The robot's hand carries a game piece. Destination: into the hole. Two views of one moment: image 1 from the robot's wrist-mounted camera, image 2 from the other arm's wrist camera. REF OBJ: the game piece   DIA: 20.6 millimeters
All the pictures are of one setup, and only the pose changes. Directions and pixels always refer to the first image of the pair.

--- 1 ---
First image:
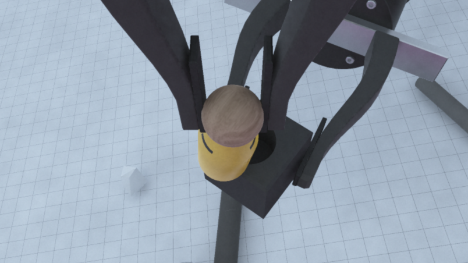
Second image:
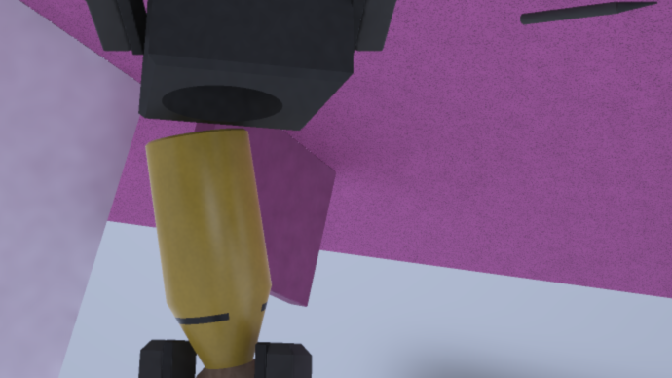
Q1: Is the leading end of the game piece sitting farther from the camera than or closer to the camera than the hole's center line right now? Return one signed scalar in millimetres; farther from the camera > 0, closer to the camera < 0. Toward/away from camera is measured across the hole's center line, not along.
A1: -8.7
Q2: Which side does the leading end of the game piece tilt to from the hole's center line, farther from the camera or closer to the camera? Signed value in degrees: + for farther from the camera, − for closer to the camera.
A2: +14
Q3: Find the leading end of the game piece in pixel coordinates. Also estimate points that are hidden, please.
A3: [223, 156]
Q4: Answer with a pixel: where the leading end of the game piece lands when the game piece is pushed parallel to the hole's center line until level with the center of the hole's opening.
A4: [223, 159]

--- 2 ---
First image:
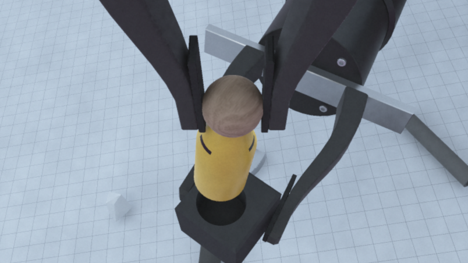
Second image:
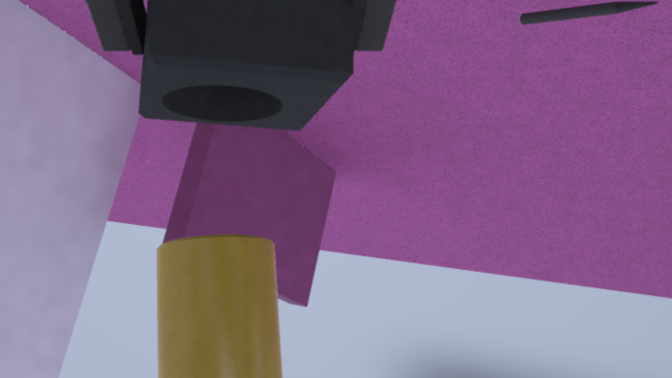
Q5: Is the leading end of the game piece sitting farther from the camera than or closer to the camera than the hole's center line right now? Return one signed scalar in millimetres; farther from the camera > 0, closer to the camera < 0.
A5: +0.2
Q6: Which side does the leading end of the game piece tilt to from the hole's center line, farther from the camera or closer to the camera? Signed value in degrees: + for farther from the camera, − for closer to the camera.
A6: 0
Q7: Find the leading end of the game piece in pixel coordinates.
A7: [220, 177]
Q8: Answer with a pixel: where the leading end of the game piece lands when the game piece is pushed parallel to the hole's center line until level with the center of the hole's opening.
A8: [221, 201]

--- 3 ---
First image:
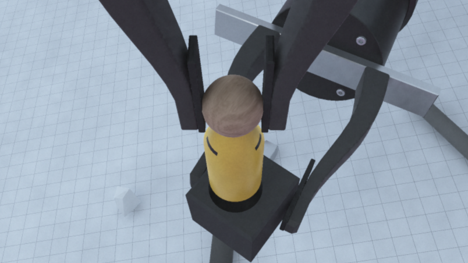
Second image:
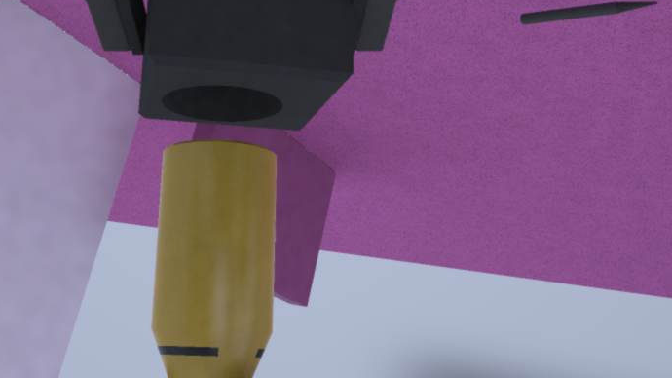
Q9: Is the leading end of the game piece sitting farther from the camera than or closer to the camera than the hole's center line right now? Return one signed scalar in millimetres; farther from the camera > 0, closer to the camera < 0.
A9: 0.0
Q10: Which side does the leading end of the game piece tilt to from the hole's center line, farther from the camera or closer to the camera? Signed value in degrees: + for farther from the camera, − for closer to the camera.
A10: 0
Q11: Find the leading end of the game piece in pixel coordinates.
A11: [235, 177]
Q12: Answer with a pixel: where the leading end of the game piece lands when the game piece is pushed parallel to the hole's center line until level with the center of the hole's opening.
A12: [235, 186]

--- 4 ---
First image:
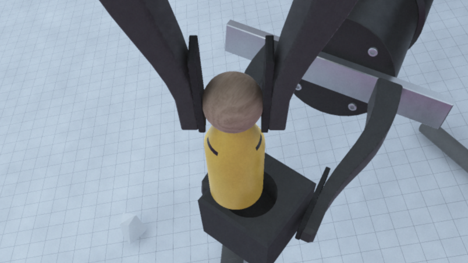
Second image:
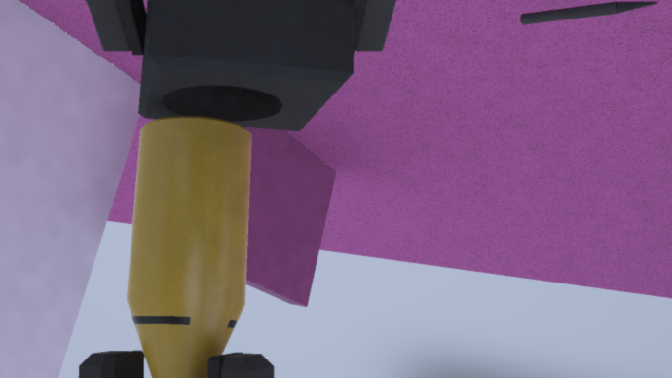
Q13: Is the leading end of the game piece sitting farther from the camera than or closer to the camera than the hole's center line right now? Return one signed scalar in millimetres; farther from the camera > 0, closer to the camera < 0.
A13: +0.1
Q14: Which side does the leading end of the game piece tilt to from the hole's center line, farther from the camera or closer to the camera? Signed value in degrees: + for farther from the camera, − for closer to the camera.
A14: -1
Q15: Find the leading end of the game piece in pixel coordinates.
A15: [236, 186]
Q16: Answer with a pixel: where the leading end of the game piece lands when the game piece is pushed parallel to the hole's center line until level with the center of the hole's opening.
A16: [236, 191]

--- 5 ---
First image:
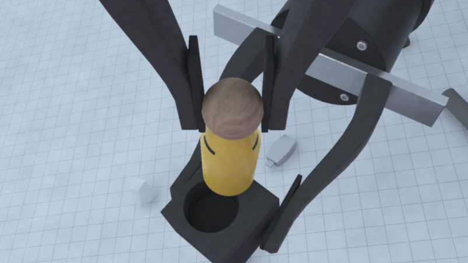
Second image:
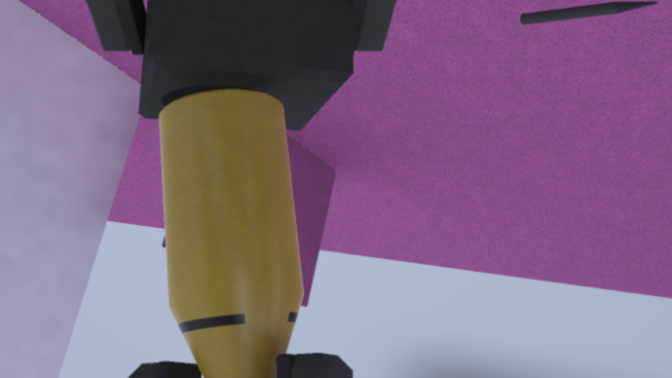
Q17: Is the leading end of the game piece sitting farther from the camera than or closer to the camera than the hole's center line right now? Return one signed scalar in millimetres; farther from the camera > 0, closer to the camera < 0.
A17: +8.9
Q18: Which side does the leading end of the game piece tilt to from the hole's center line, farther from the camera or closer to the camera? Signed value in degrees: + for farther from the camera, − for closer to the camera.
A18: +4
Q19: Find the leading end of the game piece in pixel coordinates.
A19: [228, 171]
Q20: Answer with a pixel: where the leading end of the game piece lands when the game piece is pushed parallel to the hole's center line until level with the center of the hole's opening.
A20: [230, 176]

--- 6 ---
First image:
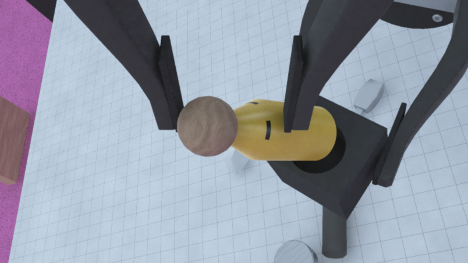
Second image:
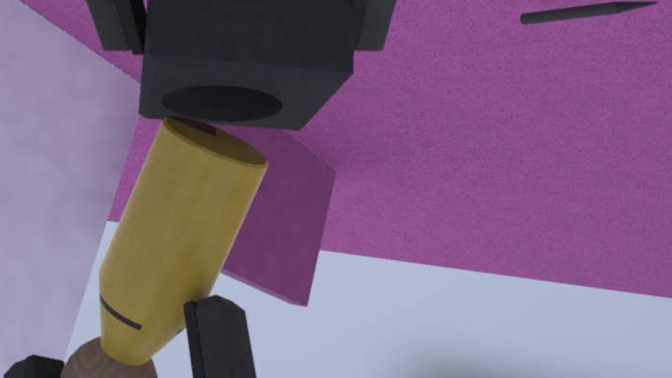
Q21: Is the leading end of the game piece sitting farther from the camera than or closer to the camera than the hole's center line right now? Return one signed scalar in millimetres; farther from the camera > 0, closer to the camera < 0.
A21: +2.1
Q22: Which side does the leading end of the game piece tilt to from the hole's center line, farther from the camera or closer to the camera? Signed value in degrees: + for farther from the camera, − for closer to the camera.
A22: +4
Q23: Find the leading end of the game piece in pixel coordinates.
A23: [314, 133]
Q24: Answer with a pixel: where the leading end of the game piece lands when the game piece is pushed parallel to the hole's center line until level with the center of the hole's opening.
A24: [317, 140]
